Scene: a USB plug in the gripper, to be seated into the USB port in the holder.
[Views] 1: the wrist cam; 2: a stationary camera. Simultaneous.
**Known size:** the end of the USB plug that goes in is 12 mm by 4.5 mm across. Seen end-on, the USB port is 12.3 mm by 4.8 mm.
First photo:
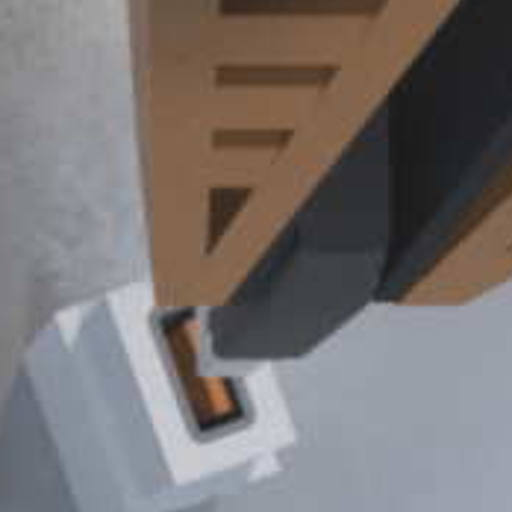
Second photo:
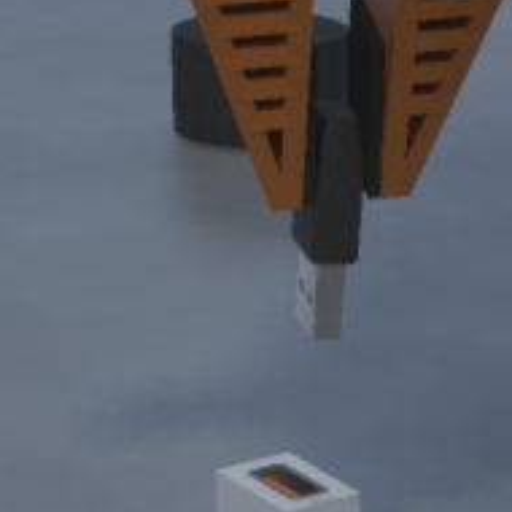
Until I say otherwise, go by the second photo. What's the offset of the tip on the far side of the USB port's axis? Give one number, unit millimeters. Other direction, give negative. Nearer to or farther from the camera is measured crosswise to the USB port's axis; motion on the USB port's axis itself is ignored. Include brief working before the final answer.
The second photo: tip at [318, 327], USB port at [287, 481]
The first photo: tip at [223, 304], USB port at [201, 367]
Let g be the gap along the axis, d the offset away from the second photo's camera, and s the offset to the right in the second photo
s ≈ 4.9 mm
In the second photo it looks 22.4 mm out along the axis: 0.93 g + 0.38 d = 22.4
In the first photo it looks 4.2 mm out along the axis: 0.33 g - 0.69 d - 0.64 s = 4.2
Solving: g = 23.8 mm, d = 0.7 mm
Answer: 0.7
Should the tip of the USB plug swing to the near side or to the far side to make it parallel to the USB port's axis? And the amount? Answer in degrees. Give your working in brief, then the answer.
Tip at [318, 327]
30 mm back along its center line: [332, 131]
If it were straight, that would be at [315, 131]
The difference has a component of 0.4 px to the far side
At about 1.76 px/mm, that's 0.4 / 1.76 = 0.2 mm
Its rear end leans asin(0.2 / 30) = 0° that way
Answer: 0 degrees
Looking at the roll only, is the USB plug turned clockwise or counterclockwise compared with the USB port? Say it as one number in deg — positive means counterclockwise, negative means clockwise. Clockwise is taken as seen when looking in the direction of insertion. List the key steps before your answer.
Across its tip, its midline runs from [303, 328] to [333, 327]
Matched to the USB port, that would run from [305, 329] to [331, 326]
So it's rolled about 20° clockwise
Answer: -20
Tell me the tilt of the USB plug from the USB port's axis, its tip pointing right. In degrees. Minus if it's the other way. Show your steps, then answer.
Tip at [318, 327]
30 mm back along its center line: [332, 131]
If it were straight, that would be at [315, 131]
The difference has a component of 16.6 px right
At about 7.01 px/mm, that's 16.6 / 7.01 = 2.4 mm
Its rear end leans asin(2.4 / 30) = 5° that way, so its tip points left
Answer: -5
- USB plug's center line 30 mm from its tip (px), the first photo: [328, 183]
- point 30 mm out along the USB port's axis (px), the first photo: [310, 290]
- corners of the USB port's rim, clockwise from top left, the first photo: [156, 317], [203, 300], [246, 417], [199, 434]
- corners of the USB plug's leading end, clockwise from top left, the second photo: [294, 315], [324, 314], [342, 341], [312, 341]
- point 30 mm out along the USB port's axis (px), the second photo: [284, 291]
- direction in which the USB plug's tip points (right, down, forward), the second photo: [-0.11, 0.96, 0.27]
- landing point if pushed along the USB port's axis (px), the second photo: [320, 478]
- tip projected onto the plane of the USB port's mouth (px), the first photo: [151, 363]
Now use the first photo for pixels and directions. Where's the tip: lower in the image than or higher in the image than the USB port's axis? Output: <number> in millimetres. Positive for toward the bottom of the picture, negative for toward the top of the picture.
-0.4
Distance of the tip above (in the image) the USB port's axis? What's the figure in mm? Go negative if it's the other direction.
0.4
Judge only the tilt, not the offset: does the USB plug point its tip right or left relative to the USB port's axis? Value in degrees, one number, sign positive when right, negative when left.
5
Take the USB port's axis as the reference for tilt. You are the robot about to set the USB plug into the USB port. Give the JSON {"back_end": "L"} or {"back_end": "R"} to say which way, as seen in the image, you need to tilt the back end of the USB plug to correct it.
{"back_end": "R"}
